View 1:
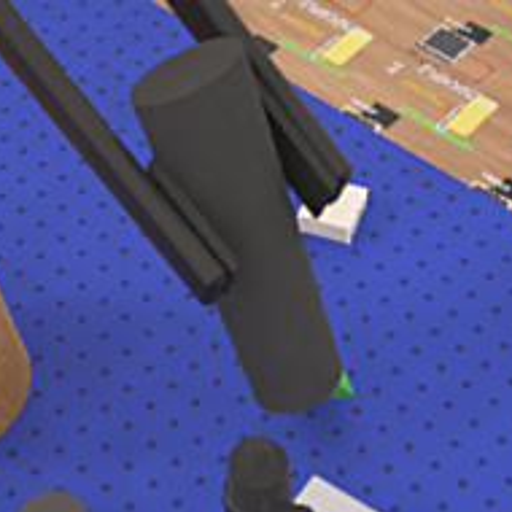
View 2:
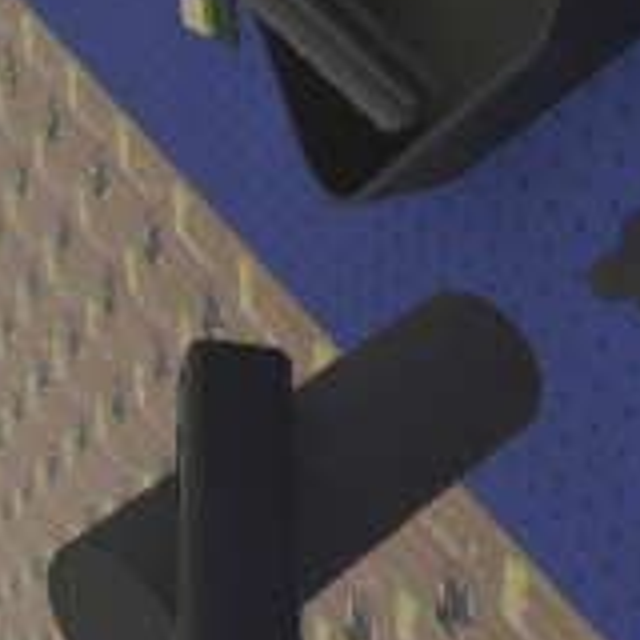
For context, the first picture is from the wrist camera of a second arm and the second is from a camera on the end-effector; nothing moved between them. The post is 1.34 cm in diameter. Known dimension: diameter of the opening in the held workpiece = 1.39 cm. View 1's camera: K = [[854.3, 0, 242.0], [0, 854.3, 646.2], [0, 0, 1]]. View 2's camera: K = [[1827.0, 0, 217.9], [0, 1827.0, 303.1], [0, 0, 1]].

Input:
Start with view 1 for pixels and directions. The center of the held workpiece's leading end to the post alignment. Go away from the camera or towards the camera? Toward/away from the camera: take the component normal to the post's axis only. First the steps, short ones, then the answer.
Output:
View 1: leading end at [298, 383], post at [258, 443]
View 2: leading end at [473, 363], post at [598, 280]
Let g be the gap along the axis, d the offset away from view 1's camera, and s the offset to the right in view 1
s ≈ 7.1 mm
In view 1 it looks 10.4 mm out along the axis: 0.56 g + 0.82 d - 0.03 s = 10.4
In view 2 it looks 14.3 mm out along the axis: 0.86 g - 0.01 d + 0.51 s = 14.3
Solving: g = 12.5 mm, d = 4.4 mm
Final answer: towards
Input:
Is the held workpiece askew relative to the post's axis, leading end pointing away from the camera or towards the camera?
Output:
towards
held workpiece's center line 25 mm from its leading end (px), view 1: [252, 256]
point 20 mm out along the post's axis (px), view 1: [258, 374]
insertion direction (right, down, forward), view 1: [0.02, 0.36, 0.93]
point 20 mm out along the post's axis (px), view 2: [424, 331]
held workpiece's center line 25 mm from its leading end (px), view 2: [318, 478]
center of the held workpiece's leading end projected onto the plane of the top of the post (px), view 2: [577, 332]
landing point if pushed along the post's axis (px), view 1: [295, 425]
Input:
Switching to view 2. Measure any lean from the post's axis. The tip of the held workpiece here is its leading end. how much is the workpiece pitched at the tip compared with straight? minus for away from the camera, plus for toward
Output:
-20°
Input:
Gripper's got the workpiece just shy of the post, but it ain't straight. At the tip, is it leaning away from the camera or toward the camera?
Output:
Away
